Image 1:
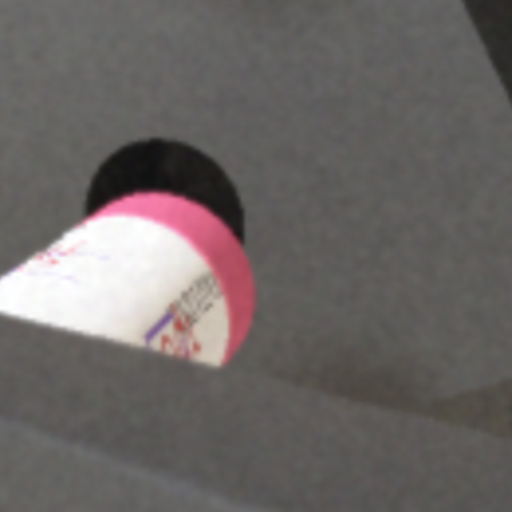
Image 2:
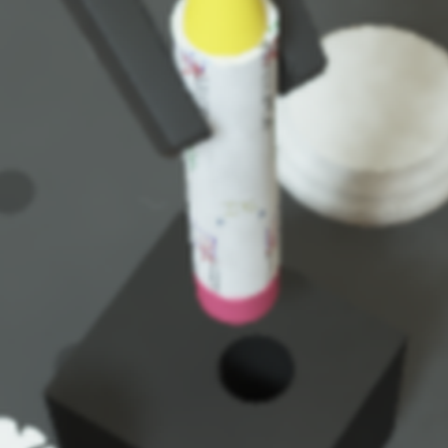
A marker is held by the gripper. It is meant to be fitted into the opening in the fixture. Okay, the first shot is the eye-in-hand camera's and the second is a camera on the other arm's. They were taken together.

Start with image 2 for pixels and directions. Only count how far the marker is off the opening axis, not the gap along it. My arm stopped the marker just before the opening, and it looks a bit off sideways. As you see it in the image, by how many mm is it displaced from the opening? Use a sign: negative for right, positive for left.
+3.0 mm
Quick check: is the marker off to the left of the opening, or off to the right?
It's off to the left.
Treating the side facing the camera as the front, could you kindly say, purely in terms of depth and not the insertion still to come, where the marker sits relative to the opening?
Behind it
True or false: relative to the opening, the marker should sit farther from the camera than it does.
False
